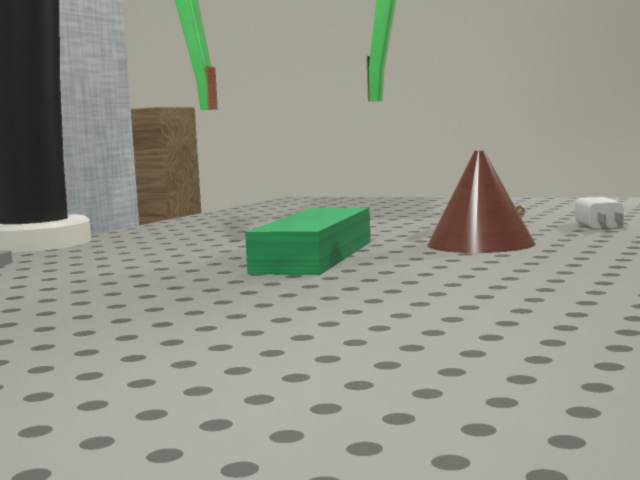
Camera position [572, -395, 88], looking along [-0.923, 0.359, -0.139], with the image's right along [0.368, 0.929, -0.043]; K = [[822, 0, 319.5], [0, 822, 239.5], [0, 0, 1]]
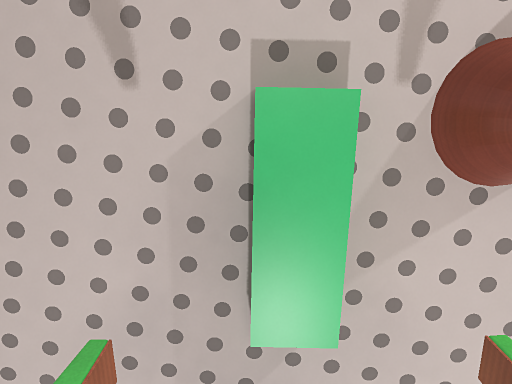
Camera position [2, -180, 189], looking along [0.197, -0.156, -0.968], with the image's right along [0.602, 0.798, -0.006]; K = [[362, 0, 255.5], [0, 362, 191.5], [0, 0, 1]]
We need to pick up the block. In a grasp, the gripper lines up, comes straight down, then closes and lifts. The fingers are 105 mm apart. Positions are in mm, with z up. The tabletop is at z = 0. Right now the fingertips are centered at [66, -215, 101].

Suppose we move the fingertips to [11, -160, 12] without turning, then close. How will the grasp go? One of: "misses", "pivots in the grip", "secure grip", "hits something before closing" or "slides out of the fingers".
secure grip
